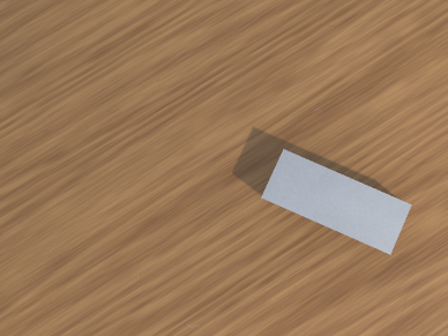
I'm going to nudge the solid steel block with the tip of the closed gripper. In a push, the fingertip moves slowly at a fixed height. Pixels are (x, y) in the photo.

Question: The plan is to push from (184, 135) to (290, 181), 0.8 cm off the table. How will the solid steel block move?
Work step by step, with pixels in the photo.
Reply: In the photo, it goes mostly right.
The center of mass is at (337, 202).
The push's line passes through the center of mass.
Pushing right, through the center of mass, slides it with almost no turn.
Answer: It slides along with almost no turn.
